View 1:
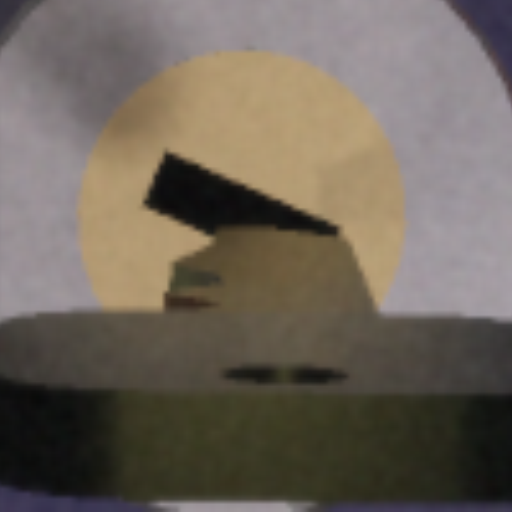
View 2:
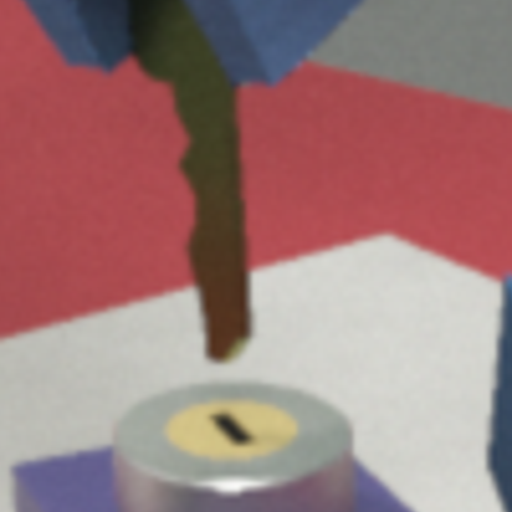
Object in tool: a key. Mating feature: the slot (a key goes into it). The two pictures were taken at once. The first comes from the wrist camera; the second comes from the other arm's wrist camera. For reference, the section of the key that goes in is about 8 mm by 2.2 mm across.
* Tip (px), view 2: (221, 360)

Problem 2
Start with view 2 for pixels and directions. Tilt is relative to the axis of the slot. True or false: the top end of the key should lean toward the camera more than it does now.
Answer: True

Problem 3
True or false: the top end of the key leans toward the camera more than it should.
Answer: False
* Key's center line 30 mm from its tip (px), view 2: (202, 80)
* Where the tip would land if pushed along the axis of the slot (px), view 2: (225, 427)
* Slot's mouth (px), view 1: (242, 216)
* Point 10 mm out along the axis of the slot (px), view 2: (226, 339)

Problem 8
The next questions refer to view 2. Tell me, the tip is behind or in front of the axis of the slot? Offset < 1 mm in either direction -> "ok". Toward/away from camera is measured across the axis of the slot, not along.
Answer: ok
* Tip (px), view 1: (246, 256)
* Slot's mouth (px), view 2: (231, 429)

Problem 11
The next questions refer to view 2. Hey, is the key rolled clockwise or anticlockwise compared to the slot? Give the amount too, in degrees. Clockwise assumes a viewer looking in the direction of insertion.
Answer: Anticlockwise, 23°
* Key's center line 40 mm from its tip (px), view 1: (279, 406)
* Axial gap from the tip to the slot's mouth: 7.5 mm
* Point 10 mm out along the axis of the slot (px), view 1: (272, 265)
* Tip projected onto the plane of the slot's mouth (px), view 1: (224, 220)

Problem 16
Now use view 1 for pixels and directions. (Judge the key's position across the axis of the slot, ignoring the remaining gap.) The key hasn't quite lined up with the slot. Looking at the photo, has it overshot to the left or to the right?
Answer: It has overshot to the left.

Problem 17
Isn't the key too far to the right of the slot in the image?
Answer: No
